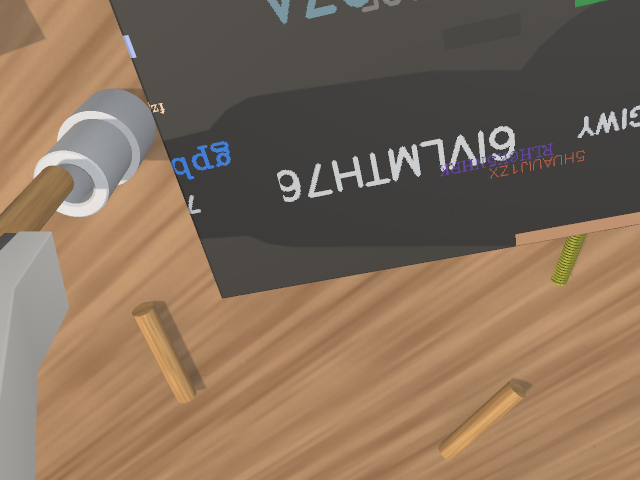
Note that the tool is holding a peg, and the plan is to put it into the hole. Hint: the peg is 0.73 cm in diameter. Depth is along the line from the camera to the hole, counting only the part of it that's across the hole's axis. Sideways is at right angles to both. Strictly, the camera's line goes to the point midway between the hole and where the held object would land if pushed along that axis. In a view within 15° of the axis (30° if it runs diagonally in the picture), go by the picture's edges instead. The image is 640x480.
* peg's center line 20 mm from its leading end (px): (17, 226)
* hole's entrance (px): (70, 185)

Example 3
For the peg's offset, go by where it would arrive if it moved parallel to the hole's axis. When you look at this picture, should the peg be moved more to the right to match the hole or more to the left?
right

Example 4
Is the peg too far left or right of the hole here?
left
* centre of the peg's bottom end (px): (57, 180)
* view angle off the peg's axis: 34.9 deg

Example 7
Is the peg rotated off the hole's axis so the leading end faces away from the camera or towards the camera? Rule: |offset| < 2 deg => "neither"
neither
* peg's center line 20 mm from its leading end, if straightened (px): (18, 226)

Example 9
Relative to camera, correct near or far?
Far
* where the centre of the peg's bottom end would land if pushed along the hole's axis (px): (62, 173)
